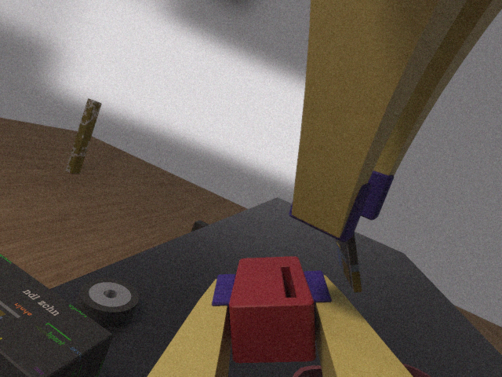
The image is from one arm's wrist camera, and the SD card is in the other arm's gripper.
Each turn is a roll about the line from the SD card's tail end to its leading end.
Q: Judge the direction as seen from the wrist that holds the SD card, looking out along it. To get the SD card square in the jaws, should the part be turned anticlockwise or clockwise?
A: clockwise
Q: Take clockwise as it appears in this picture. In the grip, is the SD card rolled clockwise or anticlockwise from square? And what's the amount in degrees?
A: anticlockwise, 29°
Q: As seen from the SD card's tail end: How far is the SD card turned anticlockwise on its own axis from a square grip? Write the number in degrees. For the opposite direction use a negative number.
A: 29
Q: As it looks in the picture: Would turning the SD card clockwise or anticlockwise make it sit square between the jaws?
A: clockwise
